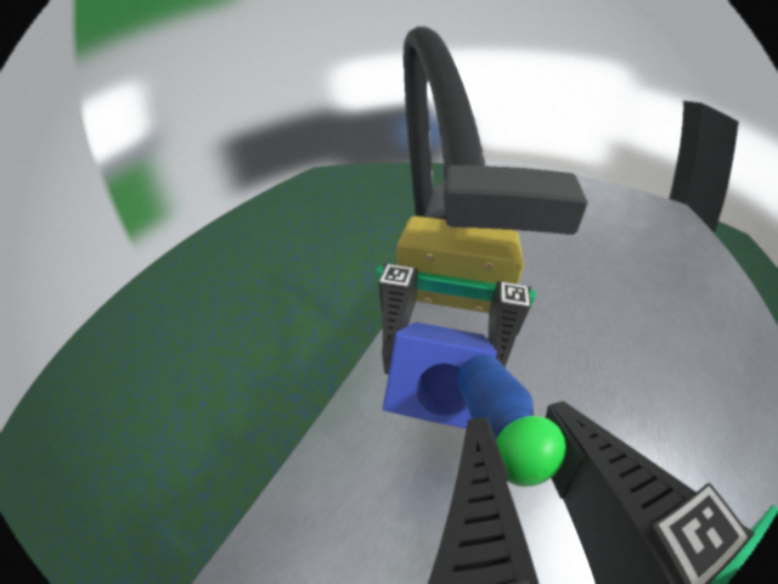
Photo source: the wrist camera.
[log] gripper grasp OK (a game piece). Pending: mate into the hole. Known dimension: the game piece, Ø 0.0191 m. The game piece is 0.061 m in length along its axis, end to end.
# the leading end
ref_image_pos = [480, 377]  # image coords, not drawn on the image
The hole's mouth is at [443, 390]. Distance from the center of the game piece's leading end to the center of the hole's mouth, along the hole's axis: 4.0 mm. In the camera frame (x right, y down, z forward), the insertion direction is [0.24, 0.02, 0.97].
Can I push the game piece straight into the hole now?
No. Tilt the game piece's tail end 9° left and 5° toward the camera, pivoting on its leading end. Shift the game piece 15 mm left and 6 mm away from the camera. Then slide it straight in.

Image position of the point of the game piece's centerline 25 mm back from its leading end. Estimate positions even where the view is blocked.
[498, 403]

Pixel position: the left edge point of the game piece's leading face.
[458, 380]

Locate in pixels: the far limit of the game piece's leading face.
[480, 397]

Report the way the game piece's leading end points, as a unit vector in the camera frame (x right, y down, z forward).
[0.08, -0.05, 1.00]

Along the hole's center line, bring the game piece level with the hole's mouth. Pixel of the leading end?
[479, 374]

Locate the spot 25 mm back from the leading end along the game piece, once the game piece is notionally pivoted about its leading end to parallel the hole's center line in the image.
[486, 399]

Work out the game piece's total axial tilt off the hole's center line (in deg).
10°
